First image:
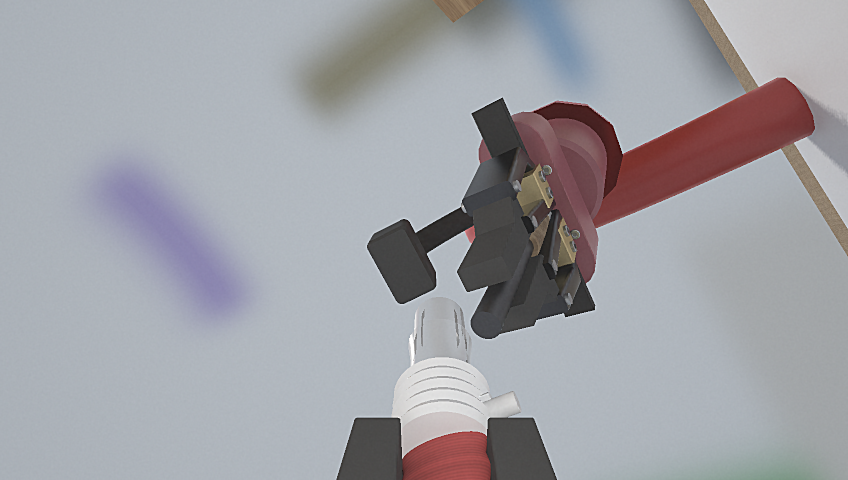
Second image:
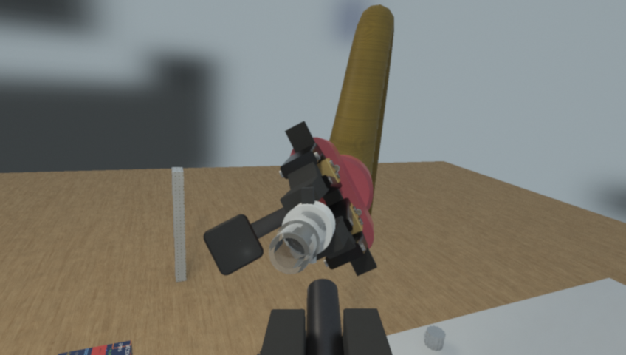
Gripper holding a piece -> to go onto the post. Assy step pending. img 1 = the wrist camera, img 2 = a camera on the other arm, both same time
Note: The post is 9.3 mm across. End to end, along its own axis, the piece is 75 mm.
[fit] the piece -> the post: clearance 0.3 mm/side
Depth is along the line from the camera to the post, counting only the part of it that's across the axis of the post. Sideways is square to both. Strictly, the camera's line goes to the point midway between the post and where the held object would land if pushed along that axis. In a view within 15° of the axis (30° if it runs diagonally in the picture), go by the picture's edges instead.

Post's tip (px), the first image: [485, 325]
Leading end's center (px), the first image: [439, 317]
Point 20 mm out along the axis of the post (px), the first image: [466, 366]
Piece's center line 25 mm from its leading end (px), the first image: [441, 375]
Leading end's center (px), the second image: [289, 253]
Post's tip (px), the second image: [322, 291]
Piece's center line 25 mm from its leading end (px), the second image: [303, 234]
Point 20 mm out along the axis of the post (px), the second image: [321, 252]
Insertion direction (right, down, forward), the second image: [0.00, 0.38, -0.92]
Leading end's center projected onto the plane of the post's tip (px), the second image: [287, 271]
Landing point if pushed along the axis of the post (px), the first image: [449, 301]

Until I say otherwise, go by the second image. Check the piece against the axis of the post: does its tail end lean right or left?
Right

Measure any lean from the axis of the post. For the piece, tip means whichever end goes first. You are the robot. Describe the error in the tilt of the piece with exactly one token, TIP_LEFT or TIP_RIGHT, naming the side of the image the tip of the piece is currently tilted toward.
TIP_LEFT

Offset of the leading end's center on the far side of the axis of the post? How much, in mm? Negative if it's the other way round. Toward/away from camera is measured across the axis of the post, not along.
-6.7

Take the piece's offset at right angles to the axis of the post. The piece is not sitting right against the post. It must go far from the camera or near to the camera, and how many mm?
Far from the camera, by 6.7 mm.

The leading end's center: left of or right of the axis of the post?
Left

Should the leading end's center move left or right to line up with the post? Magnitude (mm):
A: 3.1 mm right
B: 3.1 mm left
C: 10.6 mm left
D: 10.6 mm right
D

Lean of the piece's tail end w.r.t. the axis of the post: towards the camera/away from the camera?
Away

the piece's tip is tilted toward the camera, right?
yes

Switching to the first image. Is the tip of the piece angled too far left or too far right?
Too far left

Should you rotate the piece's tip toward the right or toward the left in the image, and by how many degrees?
Toward the right, 18°
